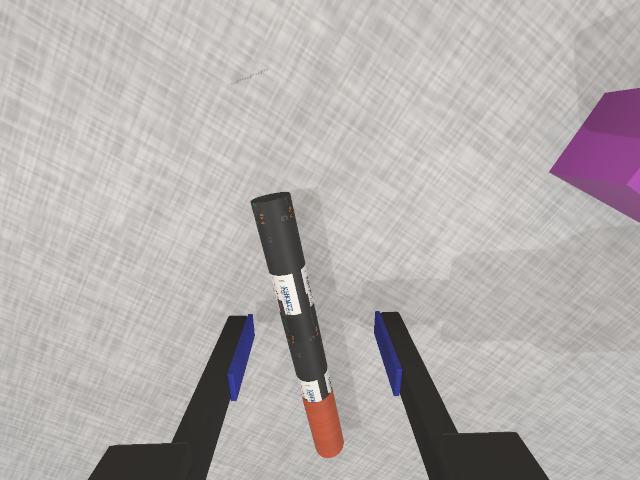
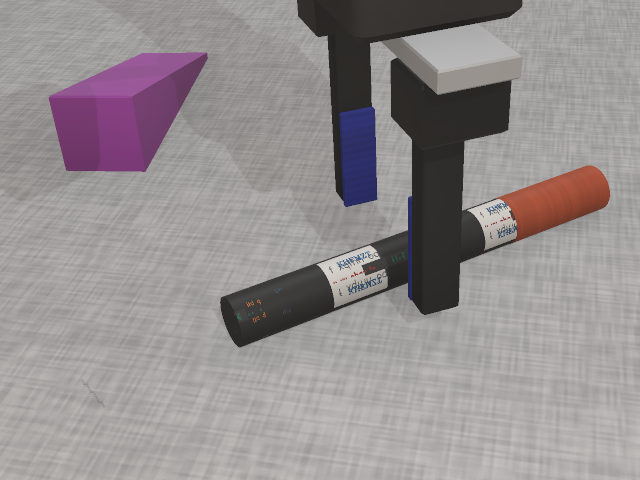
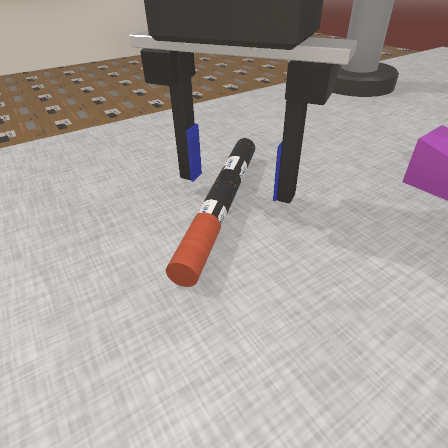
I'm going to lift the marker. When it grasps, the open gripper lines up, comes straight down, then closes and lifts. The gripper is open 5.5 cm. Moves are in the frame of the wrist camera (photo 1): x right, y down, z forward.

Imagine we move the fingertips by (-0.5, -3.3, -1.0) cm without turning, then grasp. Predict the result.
It's held firmly, and lifts cleanly.

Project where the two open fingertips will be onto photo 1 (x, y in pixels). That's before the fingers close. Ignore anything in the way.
(236, 254) and (366, 251)

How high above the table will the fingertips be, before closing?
0.8 cm
